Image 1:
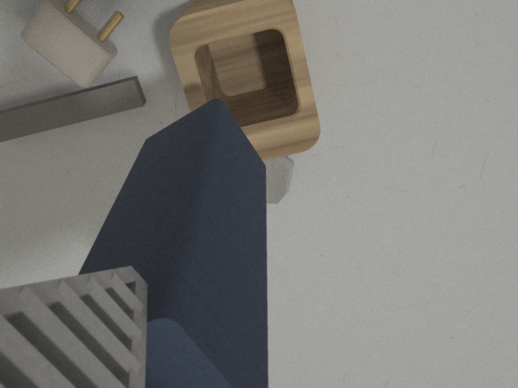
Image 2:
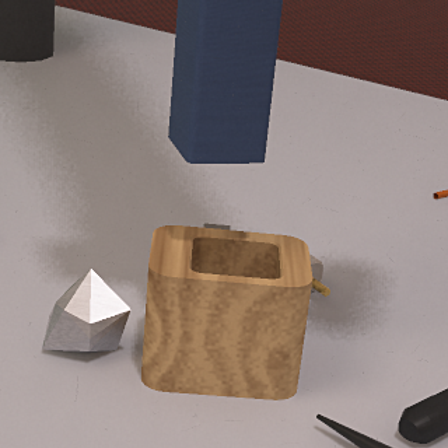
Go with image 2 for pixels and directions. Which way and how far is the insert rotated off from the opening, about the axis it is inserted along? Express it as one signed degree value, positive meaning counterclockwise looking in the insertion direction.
+17°
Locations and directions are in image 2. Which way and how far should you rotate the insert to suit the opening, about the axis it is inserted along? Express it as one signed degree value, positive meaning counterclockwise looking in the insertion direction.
-17°
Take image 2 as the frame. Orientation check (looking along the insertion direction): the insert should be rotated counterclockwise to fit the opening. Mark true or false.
False
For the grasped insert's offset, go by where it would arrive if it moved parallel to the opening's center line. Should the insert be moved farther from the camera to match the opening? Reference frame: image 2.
No
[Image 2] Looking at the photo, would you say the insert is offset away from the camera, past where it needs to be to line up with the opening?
Yes
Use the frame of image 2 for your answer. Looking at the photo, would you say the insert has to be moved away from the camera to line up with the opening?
No
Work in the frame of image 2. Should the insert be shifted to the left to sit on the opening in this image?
No
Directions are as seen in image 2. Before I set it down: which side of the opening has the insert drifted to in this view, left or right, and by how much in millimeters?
Left, 12.9 millimeters
